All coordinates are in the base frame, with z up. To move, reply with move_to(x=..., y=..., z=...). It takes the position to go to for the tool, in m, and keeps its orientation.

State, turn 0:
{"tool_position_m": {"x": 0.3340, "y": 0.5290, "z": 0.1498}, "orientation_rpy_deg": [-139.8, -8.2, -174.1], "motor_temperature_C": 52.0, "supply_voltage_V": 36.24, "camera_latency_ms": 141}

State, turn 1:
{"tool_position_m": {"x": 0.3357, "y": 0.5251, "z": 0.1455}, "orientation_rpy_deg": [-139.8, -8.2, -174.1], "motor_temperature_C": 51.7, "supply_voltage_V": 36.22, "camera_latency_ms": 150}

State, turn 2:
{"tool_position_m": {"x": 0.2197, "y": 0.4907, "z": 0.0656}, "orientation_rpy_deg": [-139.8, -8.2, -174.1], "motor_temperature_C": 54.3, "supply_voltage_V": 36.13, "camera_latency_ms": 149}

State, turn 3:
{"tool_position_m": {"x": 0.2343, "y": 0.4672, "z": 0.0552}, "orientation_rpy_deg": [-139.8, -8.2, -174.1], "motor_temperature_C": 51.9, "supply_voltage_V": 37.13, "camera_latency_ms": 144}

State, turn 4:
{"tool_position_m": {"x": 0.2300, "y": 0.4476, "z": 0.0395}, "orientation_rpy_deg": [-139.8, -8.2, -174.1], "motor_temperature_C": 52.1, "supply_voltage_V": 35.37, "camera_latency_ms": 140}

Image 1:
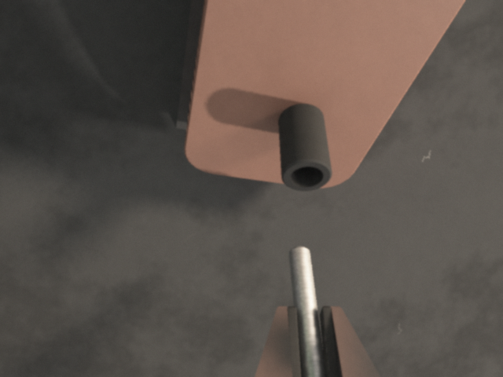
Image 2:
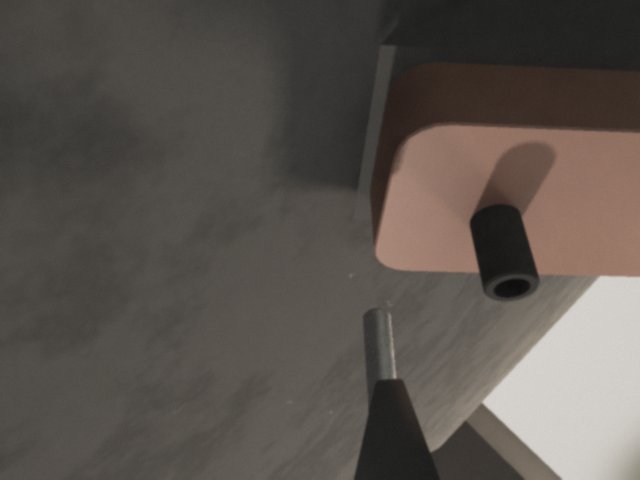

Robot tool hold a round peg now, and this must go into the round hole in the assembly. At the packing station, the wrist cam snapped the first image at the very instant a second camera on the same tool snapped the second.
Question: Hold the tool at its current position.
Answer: move_to(x=0.2300, y=0.4476, z=0.0395)

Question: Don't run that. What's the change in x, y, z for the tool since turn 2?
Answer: {"x": 0.0103, "y": -0.0431, "z": -0.0261}

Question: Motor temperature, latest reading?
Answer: 52.1 C
